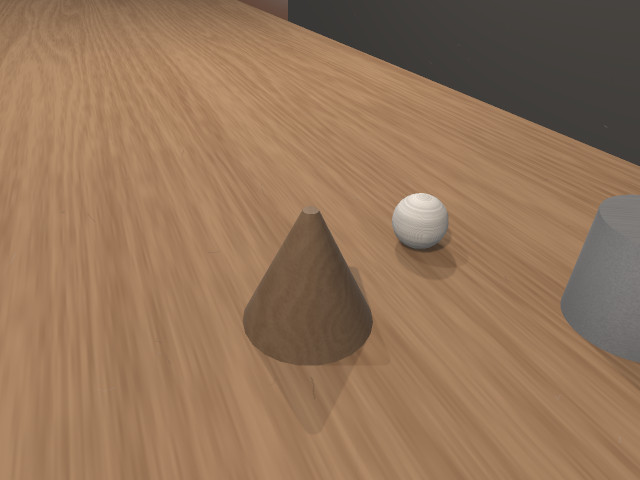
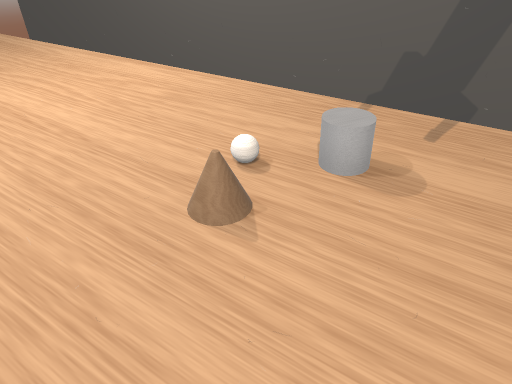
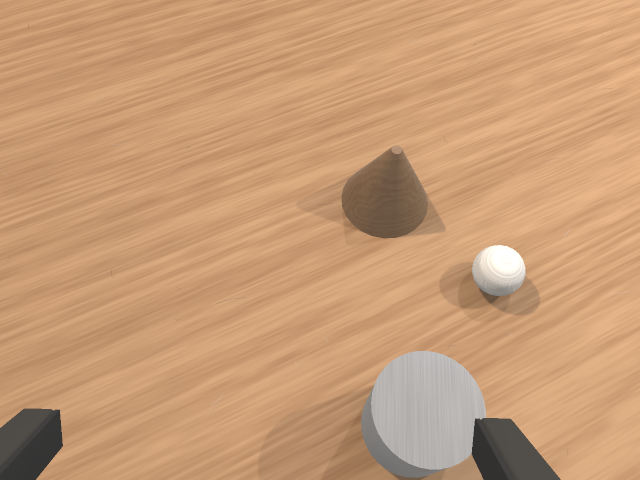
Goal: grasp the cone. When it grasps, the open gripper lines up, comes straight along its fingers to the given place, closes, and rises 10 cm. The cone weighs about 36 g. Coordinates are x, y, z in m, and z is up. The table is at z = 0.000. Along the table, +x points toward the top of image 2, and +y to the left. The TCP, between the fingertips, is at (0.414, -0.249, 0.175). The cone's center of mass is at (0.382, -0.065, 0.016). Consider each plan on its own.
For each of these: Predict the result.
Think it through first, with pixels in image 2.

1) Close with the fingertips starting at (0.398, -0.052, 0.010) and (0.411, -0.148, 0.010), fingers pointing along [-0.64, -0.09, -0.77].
Open fingertips: (206, 187) and (307, 178)
Their height above the table: 0.010 m
Way in: a finger hits the cone at (205, 180).
Answer: A finger hits the cone on the way in.

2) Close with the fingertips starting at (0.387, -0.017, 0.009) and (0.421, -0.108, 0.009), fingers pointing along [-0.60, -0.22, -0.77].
Open fingertips: (167, 195) and (265, 174)
Their height above the table: 0.009 m
Way in: clear.
The fingers overlap it by 0.006 m from their tips.
They only catch its edge, so the first finger pushes it aside.
Answer: A finger catches its edge, and pushes it aside.
